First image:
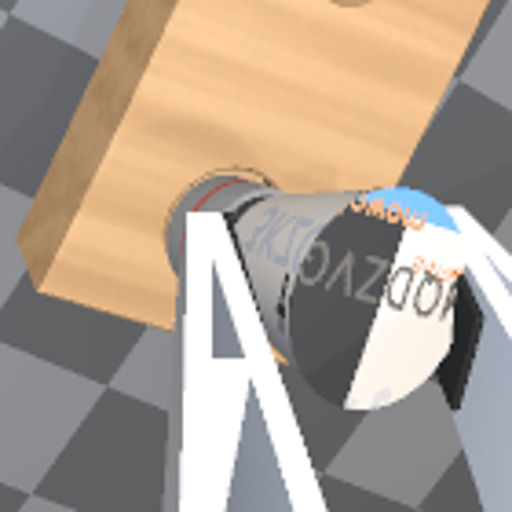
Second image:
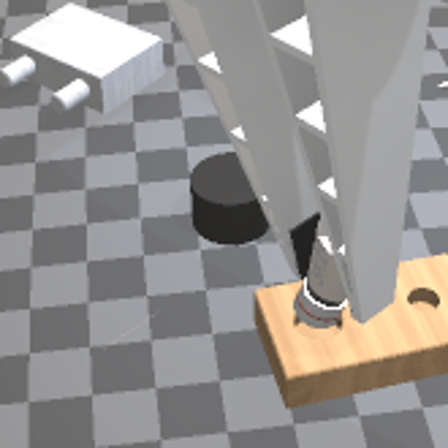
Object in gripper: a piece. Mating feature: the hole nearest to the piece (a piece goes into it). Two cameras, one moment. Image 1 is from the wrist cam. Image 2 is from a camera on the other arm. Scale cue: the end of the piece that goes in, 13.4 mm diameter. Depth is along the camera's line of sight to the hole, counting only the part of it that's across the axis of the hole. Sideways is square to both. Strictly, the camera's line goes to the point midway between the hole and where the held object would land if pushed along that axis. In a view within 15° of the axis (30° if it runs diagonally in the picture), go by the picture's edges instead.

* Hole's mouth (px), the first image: (226, 227)
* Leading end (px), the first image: (216, 234)
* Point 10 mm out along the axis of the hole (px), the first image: (255, 269)
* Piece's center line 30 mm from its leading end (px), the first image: (382, 300)
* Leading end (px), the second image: (314, 311)
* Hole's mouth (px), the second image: (317, 320)
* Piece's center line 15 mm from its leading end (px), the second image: (334, 276)
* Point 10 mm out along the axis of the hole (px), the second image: (319, 296)
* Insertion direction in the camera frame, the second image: [-0.07, 0.69, 0.73]
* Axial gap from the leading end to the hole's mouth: 2.2 mm
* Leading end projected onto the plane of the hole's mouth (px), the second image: (314, 316)
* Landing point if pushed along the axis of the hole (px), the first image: (210, 225)

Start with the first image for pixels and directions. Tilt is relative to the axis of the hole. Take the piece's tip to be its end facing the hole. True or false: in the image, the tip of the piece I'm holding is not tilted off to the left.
False

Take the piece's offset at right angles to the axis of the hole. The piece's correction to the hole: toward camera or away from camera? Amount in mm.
Away from camera, 1.4 mm.

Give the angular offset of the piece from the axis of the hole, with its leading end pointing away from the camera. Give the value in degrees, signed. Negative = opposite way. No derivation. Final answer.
+4

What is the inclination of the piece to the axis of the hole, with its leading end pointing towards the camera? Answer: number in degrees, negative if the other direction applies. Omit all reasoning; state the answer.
-4

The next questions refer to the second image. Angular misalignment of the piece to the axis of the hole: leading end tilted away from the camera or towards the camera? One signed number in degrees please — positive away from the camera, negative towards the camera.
0
